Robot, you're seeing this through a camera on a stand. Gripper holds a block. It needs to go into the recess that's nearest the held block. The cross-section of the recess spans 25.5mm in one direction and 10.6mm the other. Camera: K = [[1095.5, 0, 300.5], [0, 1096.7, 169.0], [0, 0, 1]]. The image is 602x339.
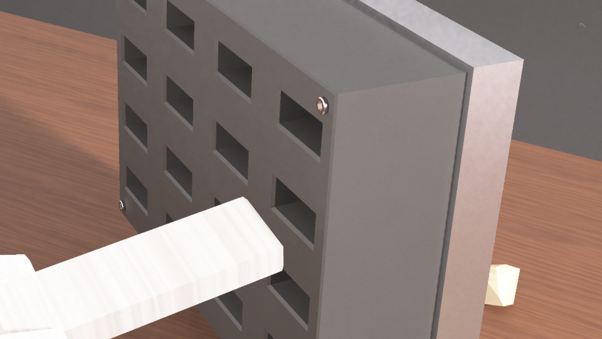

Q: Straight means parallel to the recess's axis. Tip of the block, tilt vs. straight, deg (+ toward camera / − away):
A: 6°

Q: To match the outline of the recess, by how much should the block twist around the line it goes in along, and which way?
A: Anticlockwise, 10°.

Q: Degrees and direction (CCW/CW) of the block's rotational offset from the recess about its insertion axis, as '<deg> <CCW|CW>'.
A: 10 CW

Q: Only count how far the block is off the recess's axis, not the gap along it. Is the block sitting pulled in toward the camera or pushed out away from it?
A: Pulled in toward the camera, 5.7 mm.

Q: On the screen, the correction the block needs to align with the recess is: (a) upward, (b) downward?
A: (a) upward

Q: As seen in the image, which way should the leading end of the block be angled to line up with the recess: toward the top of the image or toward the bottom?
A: bottom

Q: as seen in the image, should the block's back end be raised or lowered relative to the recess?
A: it should be raised.
